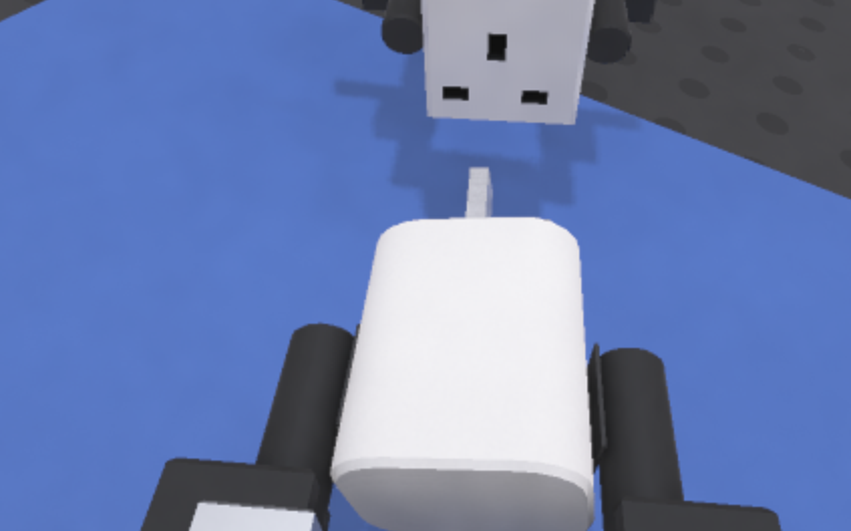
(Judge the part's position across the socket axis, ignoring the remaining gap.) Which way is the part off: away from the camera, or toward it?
away
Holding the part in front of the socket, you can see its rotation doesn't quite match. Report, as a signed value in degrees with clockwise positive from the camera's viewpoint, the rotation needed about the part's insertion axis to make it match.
+8 degrees
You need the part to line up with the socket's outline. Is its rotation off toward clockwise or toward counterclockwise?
It's off toward counterclockwise.
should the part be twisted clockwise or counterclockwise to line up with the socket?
clockwise
